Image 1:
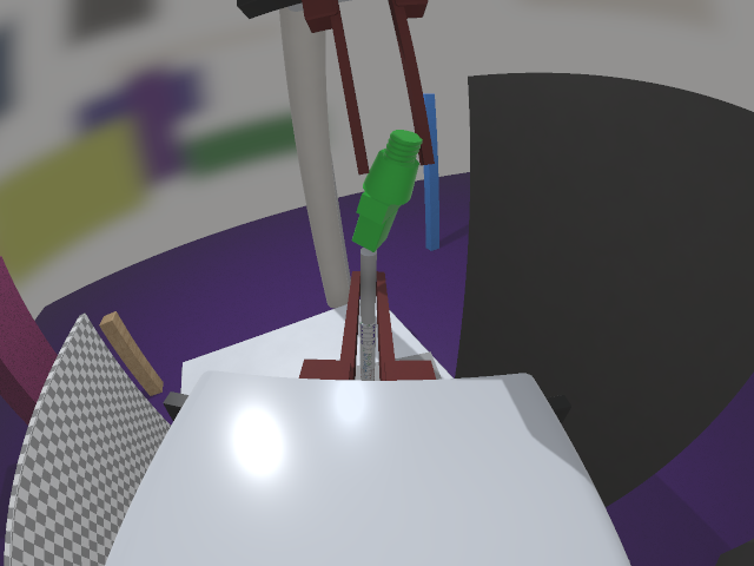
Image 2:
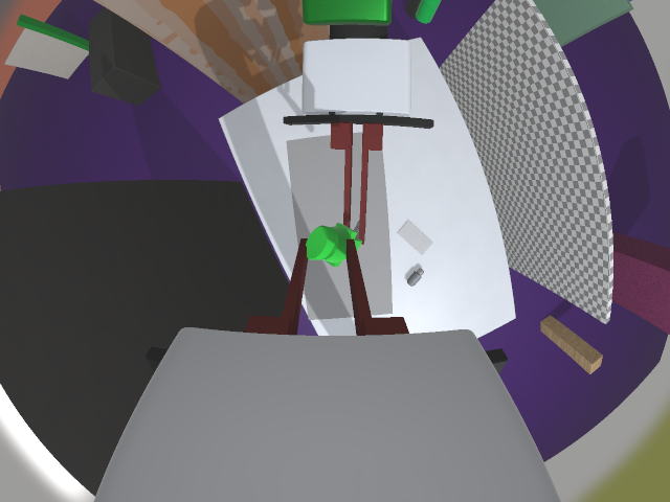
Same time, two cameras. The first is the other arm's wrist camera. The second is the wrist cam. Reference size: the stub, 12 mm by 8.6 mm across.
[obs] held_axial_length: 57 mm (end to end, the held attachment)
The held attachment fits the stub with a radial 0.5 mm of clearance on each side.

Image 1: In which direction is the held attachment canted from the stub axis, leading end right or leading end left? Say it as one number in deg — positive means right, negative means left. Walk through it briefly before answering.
Leading end at (369, 239)
50 mm back along its center line: (402, 149)
If it were straight, that would be at (371, 139)
The difference has a component of 29.9 px right
At about 2.3 px/mm, that's 29.9 / 2.3 = 13.0 mm
Its rear end leans asin(13.0 / 50) = 15° that way, so its leading end points left
Answer: -15
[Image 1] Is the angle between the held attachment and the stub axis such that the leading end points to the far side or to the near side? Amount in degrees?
14 degrees to the far side
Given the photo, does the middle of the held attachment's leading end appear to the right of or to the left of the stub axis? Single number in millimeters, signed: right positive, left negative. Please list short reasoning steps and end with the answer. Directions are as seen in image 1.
Leading end at (369, 239), stub at (368, 251)
Gap along the axis ≈ 8.3 mm
Pushed straight on, it lands at (369, 254)
Its miss has a component of 0.7 px right
Scale that way ≈ 1.91 px/mm
Offset = 0.7 / 1.91 = 0.4 mm
Answer: +0.4
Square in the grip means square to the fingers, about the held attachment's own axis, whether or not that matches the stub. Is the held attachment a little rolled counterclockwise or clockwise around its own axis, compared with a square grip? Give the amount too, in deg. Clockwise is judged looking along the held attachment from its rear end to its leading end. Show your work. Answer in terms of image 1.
Across its leading end, its midline runs from (358, 233) to (380, 245)
Square in the fingers, that would run from (357, 237) to (381, 241)
So it's rolled about 30° clockwise
Answer: 30 degrees clockwise
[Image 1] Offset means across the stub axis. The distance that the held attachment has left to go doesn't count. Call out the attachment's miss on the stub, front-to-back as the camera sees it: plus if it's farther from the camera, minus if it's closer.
-3.7 mm
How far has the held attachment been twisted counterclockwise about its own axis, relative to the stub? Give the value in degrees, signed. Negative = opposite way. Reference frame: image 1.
-24
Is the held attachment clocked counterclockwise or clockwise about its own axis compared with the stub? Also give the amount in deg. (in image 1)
24 degrees clockwise
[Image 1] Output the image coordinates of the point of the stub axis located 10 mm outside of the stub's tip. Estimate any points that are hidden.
(368, 233)
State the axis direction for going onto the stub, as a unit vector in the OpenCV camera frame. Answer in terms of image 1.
[-0.03, 0.86, 0.52]
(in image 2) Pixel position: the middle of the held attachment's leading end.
(350, 246)
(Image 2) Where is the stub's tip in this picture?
(351, 248)
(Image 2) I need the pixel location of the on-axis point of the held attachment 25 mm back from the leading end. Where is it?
(337, 244)
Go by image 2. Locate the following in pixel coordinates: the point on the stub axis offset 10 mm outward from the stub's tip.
(350, 251)
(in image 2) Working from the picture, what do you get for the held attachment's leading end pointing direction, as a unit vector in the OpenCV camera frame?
[0.40, 0.02, 0.92]
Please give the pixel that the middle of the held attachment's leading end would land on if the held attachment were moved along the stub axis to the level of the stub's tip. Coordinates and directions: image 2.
(351, 243)
